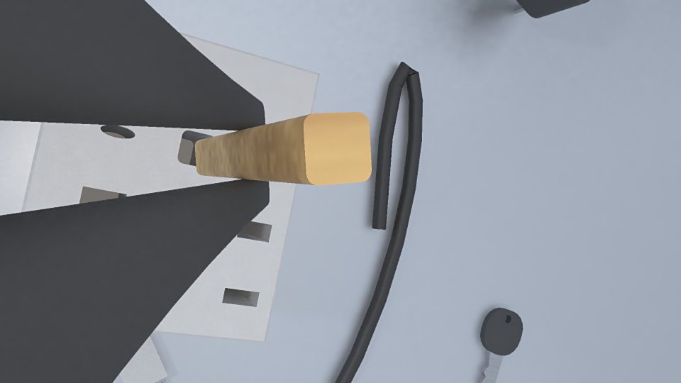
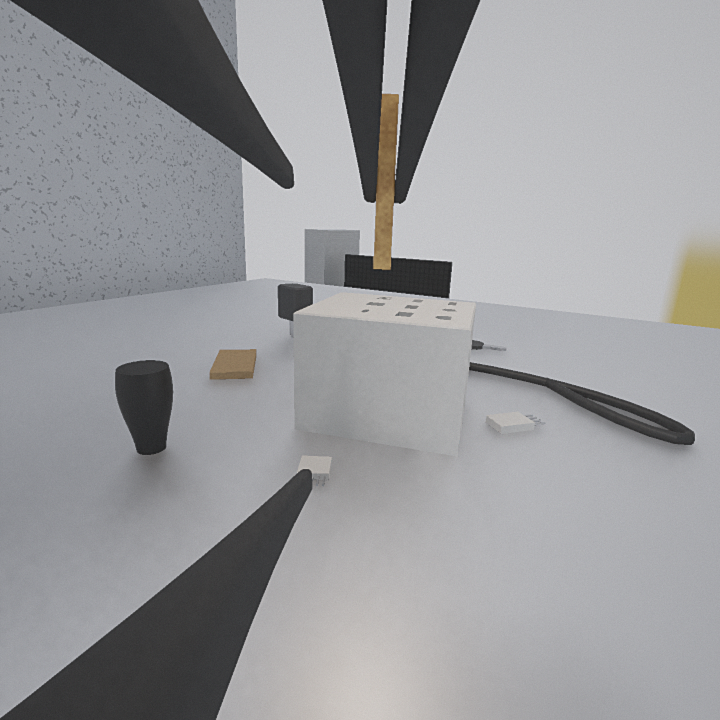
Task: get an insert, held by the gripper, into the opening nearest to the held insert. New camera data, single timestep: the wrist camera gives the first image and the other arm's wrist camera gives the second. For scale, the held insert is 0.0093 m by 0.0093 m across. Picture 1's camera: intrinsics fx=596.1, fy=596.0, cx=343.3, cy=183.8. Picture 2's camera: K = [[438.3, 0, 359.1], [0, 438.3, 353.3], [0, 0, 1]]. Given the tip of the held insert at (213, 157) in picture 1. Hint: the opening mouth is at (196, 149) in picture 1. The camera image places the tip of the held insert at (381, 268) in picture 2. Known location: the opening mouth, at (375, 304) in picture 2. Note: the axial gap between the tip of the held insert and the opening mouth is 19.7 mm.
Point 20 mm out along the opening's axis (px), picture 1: (209, 147)
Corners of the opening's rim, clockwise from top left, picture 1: (183, 128), (216, 136), (210, 169), (176, 162)
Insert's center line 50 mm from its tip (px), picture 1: (266, 153)
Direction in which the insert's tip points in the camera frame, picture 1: [-0.39, -0.03, 0.92]
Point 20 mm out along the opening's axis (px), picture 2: (377, 267)
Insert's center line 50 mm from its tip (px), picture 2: (386, 170)
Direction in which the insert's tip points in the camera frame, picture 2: [-0.03, 0.96, 0.28]
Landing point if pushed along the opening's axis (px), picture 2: (380, 303)
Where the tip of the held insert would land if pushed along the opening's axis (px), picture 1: (200, 157)
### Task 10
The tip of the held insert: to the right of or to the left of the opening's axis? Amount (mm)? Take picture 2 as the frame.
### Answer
Right, 2 mm
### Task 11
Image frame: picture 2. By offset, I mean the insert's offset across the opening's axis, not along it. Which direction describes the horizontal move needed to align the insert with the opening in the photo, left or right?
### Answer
Left
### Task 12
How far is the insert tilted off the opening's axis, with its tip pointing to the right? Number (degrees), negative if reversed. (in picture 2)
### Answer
0
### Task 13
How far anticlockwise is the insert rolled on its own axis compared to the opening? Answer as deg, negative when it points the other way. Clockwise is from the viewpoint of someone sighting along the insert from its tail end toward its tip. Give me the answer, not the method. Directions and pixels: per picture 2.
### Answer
+16
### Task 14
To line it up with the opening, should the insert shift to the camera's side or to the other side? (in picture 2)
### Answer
the camera's side
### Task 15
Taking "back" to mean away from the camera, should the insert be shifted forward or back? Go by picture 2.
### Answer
forward
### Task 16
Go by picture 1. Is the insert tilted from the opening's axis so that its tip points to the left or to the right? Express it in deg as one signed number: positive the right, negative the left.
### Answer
0
